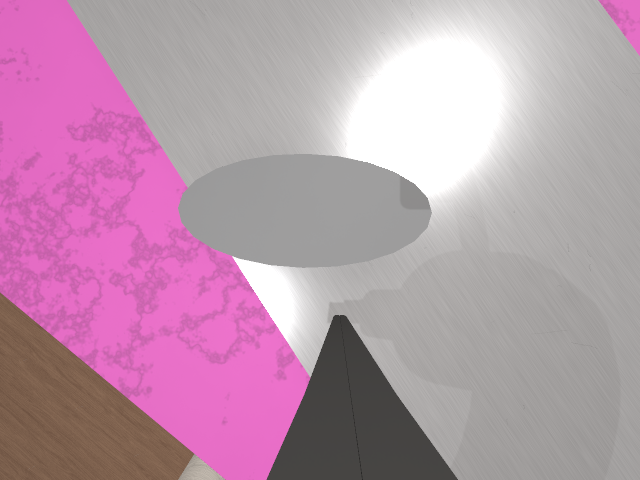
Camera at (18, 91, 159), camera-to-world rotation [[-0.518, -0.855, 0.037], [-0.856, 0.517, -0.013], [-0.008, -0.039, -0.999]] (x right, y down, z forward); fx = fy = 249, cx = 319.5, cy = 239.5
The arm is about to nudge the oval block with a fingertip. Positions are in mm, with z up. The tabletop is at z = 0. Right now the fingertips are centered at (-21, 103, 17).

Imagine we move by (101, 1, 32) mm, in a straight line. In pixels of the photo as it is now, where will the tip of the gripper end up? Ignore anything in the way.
(226, 145)

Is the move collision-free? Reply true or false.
false

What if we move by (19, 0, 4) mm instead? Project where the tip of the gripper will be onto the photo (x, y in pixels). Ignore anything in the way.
(322, 291)
